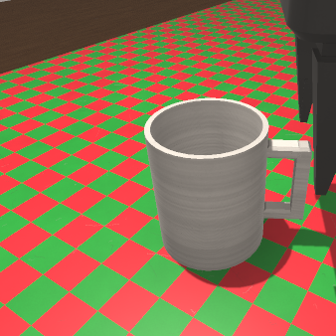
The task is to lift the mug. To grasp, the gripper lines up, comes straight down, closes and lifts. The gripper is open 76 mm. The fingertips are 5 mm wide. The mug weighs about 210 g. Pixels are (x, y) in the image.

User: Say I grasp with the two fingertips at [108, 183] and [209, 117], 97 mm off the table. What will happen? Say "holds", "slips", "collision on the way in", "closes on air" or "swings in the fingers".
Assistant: closes on air
